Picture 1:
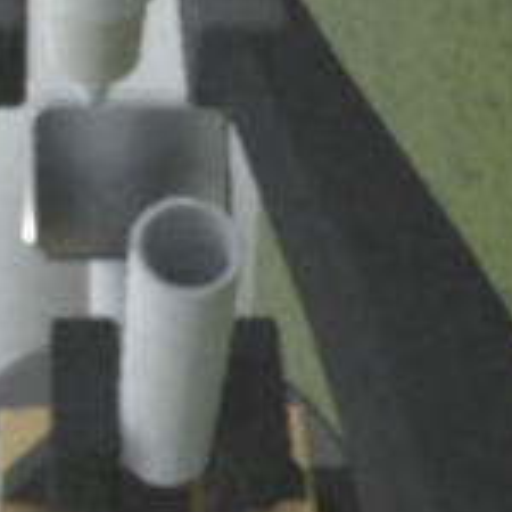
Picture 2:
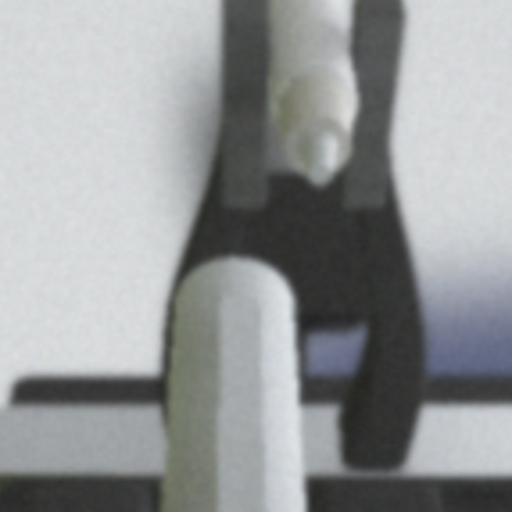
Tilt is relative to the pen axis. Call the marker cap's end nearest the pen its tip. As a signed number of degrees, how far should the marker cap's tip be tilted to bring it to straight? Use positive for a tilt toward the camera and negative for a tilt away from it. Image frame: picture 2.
+3°
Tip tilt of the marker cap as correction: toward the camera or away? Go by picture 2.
As correction, the tip should be tilted 3° toward the camera.
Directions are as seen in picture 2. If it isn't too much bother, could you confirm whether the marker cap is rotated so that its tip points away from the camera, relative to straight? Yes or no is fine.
Yes
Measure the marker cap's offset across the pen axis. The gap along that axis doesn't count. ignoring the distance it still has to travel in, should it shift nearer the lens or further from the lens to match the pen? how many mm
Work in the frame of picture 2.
further from the lens, 1 mm
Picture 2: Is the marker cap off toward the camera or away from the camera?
toward the camera
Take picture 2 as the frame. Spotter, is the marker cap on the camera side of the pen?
Yes
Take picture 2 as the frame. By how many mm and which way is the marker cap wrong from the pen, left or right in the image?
11 mm left
